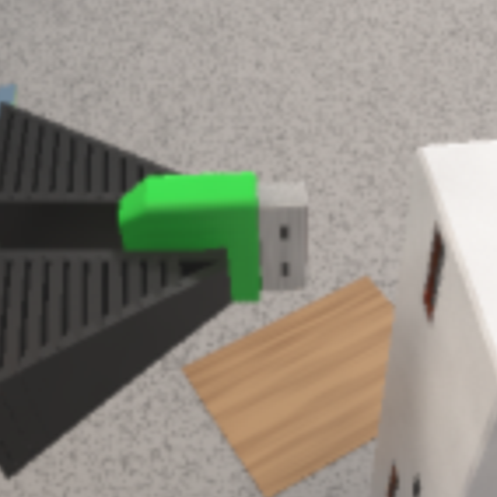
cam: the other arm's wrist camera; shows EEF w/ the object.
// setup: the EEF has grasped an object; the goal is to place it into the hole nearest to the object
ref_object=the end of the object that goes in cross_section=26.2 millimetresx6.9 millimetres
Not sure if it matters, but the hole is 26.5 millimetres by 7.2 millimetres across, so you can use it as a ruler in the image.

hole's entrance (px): x=433, y=276
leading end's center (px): x=306, y=238
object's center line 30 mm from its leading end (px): x=163, y=244
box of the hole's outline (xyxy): [423, 224, 445, 325]
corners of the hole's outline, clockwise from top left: x=436, y=224, x=445, y=249, x=430, y=325, x=423, y=300
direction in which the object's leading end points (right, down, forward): [1.00, -0.04, 0.07]
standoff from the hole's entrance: 27.6 mm
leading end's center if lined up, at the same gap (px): x=310, y=292
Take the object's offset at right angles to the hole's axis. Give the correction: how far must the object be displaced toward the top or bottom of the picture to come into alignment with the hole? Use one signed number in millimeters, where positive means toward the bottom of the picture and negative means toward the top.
+11.6 mm
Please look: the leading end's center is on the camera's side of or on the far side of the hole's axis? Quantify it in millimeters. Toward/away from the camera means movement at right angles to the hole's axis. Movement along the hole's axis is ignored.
Hard to tell from this view: probably between 12.0 mm to the camera's side and 2.0 mm to the far side. I'd look again from closer, or from another side.
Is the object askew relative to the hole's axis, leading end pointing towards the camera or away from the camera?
towards
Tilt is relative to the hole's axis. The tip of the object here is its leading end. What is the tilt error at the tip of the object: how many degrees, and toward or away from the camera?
3° toward the camera
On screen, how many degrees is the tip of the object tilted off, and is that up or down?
5°, down
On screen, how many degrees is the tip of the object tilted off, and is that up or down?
5°, down
